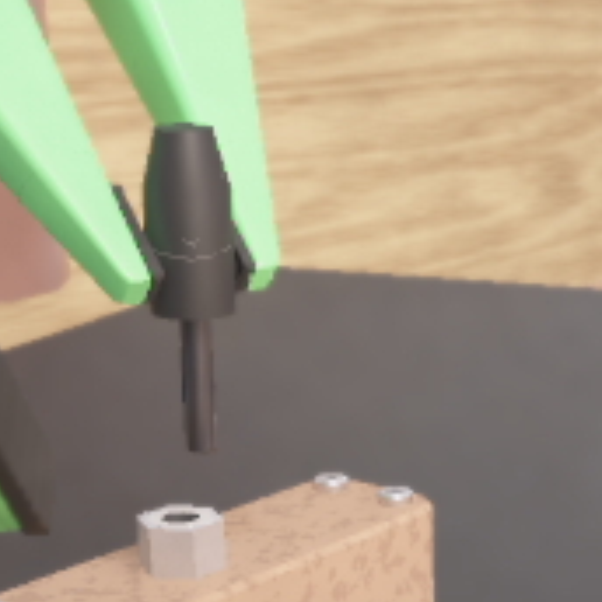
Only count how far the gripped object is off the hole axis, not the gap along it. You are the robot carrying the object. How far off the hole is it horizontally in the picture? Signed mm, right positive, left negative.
+3.2 mm
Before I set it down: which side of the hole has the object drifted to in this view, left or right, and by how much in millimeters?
Right, 3.2 millimeters
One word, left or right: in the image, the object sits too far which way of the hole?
right
